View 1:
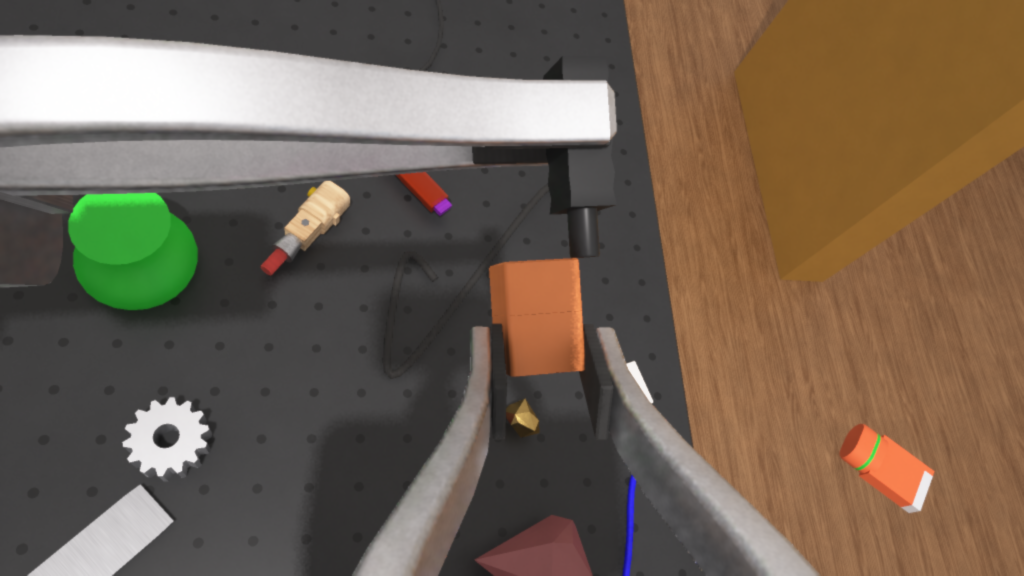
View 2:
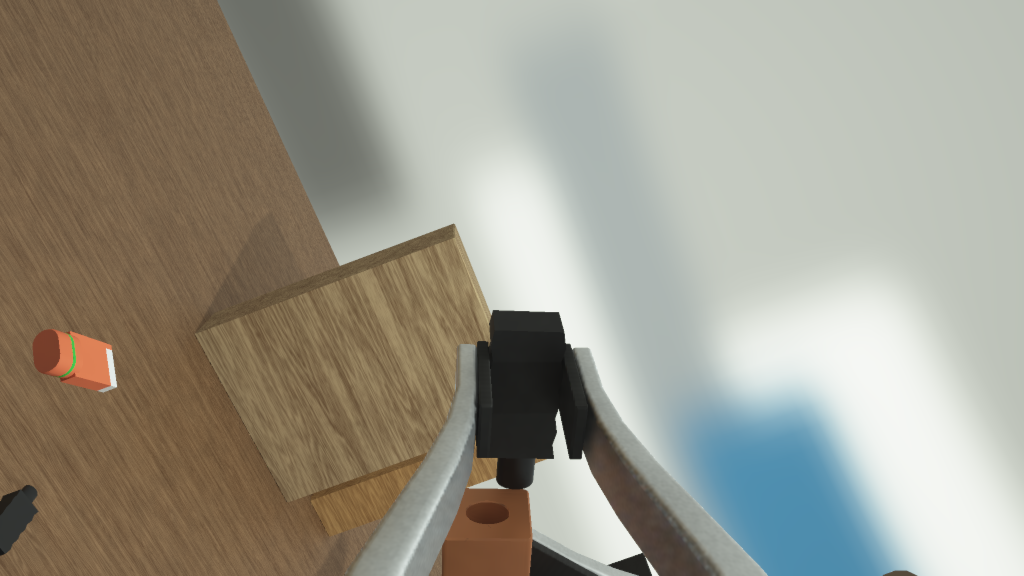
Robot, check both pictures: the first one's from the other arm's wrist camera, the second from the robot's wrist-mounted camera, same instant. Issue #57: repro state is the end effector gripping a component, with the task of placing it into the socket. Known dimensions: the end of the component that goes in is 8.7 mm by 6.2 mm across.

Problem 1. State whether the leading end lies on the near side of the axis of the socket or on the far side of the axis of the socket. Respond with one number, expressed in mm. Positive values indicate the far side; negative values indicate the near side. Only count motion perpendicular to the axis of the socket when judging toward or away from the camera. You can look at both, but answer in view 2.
10.7
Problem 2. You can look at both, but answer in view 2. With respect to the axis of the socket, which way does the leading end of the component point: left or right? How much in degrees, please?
1° left
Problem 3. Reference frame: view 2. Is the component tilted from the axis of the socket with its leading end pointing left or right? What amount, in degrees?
1° left
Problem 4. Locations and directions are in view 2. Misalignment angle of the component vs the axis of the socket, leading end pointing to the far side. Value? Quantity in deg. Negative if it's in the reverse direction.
0
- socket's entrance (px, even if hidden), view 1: (531, 262)
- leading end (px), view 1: (584, 257)
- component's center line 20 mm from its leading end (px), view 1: (579, 165)
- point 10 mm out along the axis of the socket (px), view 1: (528, 217)
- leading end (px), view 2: (514, 481)
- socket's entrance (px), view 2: (487, 512)
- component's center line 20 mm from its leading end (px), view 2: (520, 408)
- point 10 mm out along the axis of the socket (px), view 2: (489, 475)
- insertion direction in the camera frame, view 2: [-0.05, 0.91, 0.41]
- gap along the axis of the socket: 0.2 mm
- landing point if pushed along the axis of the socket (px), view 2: (514, 481)
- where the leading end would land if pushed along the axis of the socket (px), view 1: (584, 258)
